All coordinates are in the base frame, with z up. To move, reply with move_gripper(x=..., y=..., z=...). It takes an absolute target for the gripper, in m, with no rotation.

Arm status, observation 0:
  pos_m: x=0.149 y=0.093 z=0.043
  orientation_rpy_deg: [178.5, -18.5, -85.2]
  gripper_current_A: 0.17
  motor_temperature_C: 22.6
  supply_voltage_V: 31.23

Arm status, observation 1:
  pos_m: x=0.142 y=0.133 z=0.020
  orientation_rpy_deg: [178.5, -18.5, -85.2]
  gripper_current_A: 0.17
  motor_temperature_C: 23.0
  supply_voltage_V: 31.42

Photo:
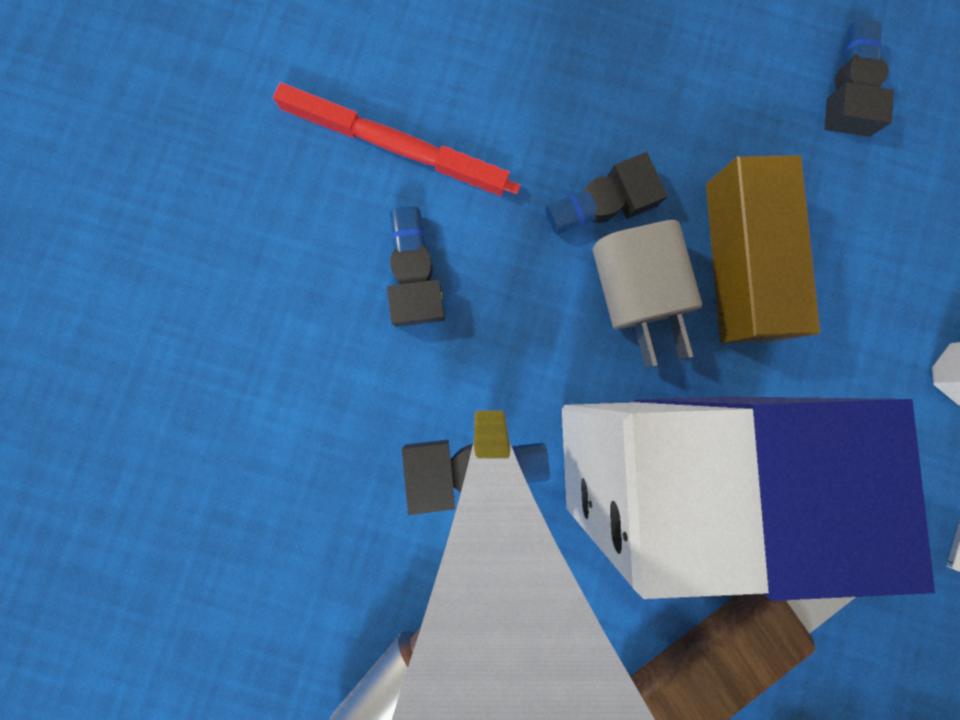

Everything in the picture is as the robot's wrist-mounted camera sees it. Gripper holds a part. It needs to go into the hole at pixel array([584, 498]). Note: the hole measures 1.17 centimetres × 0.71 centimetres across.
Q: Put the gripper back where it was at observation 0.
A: move_gripper(x=0.149, y=0.093, z=0.043)

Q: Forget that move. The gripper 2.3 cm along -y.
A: move_gripper(x=0.142, y=0.110, z=0.020)

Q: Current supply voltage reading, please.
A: 31.42 V
